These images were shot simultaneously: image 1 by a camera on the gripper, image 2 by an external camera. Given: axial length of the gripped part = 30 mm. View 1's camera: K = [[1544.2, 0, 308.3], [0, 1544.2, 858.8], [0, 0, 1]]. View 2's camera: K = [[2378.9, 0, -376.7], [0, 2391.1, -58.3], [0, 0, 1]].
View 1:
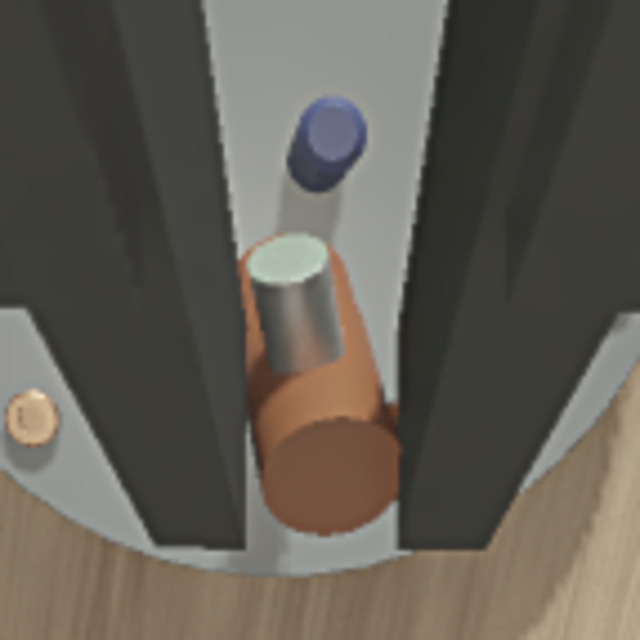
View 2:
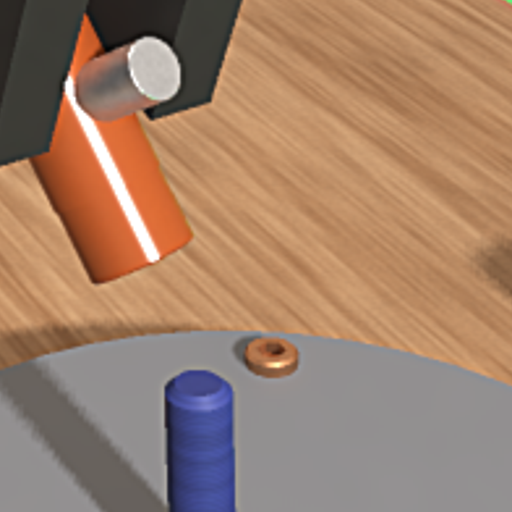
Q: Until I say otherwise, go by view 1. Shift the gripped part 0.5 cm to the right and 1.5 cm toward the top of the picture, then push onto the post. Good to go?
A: No. Swing the gripped part's tail end 5.8° to the left and 33.2° toward the top of the picture, pivoting on its leading end. Then make that move, and slide it straight on.
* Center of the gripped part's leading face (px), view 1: [287, 290]
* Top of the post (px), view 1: [332, 133]
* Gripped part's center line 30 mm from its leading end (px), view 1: [332, 477]
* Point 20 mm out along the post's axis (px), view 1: [348, 106]
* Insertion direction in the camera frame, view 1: [-0.05, -0.32, 0.95]
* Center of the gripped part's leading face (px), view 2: [143, 260]
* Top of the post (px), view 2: [198, 382]
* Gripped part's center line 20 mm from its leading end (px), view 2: [63, 100]
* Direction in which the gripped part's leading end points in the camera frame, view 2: [0.43, 0.90, -0.10]
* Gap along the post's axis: 0.6 cm
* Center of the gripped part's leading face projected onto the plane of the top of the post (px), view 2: [145, 306]
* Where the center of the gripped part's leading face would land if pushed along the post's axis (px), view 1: [285, 292]
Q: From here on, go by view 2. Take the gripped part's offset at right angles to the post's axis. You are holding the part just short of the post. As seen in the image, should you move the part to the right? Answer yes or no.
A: Yes
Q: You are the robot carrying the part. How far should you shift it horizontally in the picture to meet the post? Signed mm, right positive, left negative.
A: +5 mm
